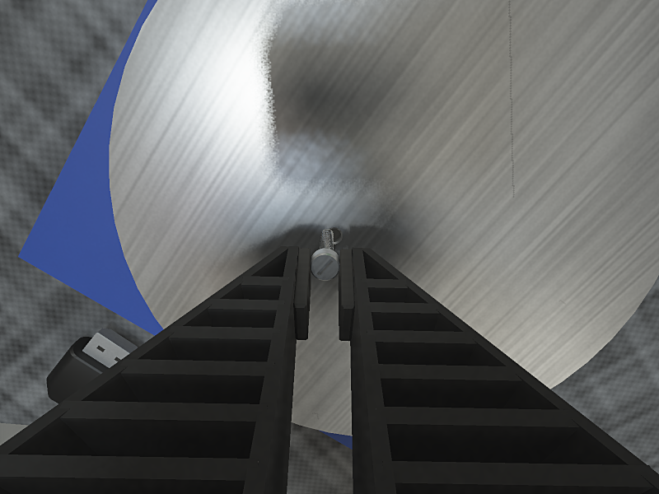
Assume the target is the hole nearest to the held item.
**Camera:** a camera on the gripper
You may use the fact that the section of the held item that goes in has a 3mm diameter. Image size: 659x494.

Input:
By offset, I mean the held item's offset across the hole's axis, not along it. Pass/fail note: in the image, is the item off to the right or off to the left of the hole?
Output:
Off to the left
